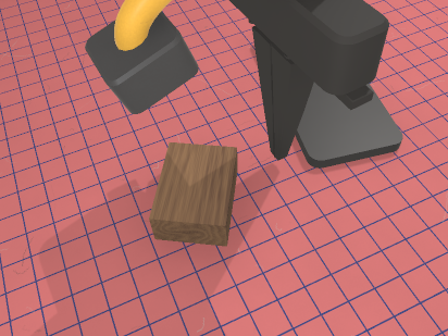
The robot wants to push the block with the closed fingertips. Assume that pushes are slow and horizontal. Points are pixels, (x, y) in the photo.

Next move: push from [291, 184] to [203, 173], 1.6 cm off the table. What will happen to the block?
It slides, and turns counterclockwise by about 30° (seen from above).
